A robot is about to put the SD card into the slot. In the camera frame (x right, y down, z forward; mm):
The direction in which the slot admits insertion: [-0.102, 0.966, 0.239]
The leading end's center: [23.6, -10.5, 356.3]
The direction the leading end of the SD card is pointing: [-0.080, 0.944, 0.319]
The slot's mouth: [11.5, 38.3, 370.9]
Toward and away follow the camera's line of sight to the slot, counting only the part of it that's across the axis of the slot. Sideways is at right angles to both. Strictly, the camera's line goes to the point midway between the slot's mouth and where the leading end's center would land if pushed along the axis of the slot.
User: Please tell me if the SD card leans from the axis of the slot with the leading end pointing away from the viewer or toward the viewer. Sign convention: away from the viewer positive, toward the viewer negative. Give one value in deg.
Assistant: 5

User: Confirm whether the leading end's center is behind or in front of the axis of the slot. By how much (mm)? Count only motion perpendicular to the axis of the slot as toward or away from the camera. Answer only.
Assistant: in front, 1.9 mm

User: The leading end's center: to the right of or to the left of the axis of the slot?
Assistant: right

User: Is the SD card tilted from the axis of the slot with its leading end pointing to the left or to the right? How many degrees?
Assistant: right, 1°
